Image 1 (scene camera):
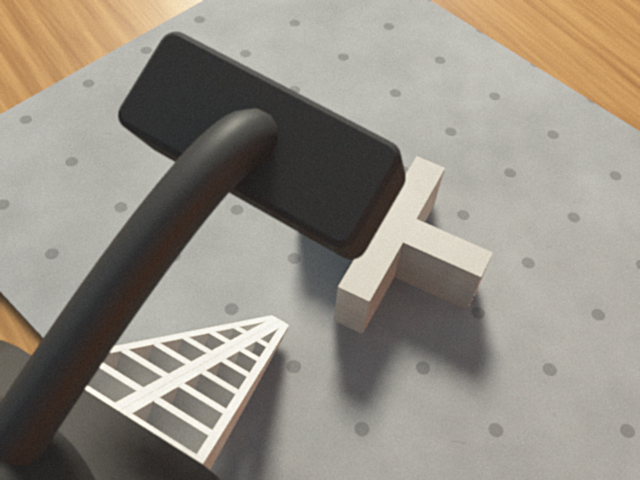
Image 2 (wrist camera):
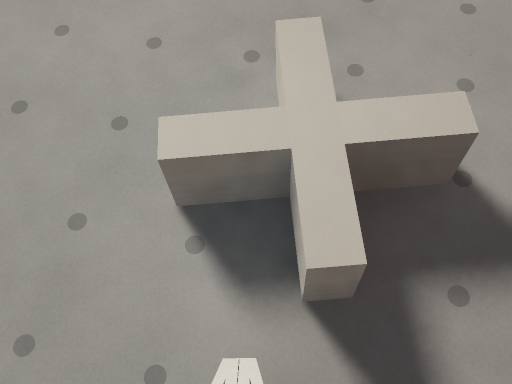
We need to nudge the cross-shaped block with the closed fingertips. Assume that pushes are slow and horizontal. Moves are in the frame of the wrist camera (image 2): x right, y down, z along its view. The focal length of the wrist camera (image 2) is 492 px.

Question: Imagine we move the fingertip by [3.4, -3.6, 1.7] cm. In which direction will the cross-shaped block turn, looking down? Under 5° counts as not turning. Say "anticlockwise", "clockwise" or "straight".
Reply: anticlockwise

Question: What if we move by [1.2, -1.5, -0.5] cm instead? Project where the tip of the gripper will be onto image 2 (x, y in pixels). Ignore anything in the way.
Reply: [289, 311]
